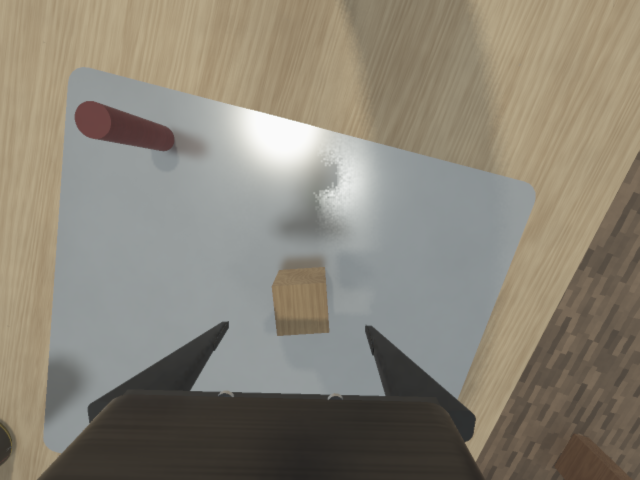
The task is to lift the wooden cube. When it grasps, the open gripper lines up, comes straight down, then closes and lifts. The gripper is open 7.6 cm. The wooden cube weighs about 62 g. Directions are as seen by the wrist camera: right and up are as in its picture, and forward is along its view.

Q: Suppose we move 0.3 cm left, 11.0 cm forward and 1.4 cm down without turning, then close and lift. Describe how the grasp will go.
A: It's held firmly, and lifts cleanly.

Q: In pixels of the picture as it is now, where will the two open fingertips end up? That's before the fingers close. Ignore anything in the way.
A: (262, 305) and (344, 307)

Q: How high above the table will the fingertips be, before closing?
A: 3.0 cm

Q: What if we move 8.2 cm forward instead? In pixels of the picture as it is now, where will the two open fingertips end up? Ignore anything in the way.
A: (259, 296) and (350, 298)

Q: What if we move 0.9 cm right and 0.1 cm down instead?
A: (245, 326) and (381, 330)

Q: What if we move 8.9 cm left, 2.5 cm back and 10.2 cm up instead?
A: (24, 122) and (186, 127)

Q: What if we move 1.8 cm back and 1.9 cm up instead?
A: (217, 297) and (370, 301)

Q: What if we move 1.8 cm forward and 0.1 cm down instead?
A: (237, 318) and (360, 321)

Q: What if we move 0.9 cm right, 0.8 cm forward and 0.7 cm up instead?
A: (248, 307) and (378, 311)

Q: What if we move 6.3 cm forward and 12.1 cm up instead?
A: (254, 144) and (352, 147)
